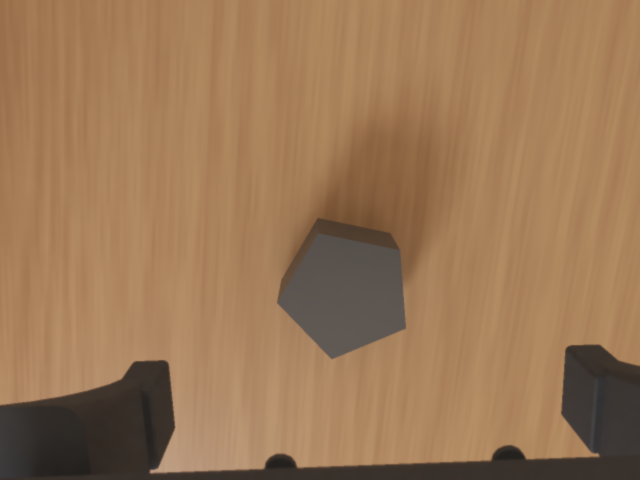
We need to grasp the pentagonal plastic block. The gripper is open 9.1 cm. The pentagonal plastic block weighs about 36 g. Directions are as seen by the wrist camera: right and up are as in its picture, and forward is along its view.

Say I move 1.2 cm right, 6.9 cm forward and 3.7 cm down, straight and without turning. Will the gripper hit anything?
No

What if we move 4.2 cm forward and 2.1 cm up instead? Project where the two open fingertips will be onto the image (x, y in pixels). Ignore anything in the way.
(206, 290) and (506, 280)

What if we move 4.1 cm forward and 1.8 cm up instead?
(207, 299) and (508, 288)
